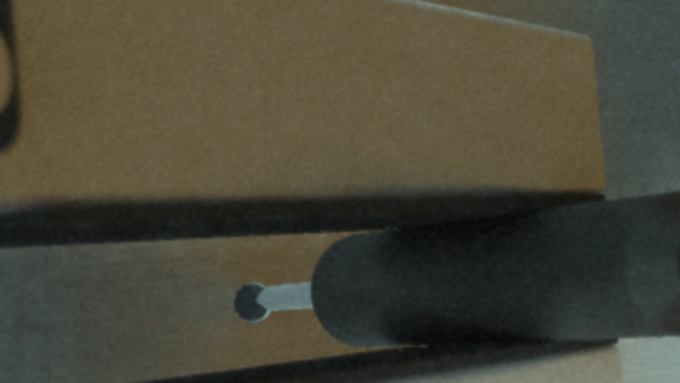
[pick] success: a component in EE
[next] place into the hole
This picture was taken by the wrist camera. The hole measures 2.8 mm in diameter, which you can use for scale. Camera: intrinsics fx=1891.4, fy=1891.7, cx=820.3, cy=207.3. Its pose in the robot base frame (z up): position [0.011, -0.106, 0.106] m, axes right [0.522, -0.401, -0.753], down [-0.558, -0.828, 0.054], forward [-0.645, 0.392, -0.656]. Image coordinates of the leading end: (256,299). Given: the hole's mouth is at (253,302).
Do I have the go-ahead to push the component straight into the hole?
Yes. It's lined up and straight, so push it straight in.

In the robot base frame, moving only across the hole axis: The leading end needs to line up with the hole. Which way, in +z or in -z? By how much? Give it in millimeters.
0.4 mm -z

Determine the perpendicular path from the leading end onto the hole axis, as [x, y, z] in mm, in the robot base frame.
[-0.1, -0.1, -0.4]

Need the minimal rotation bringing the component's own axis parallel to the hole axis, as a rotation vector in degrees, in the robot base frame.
[0, 0, 0]

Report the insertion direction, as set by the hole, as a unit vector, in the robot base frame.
[-0.87, 0.49, 0.00]
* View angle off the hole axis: 24.1°
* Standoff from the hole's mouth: 1.6 mm
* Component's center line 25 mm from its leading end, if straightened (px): (423,284)
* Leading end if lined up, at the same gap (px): (262,301)
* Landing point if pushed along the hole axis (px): (247,300)
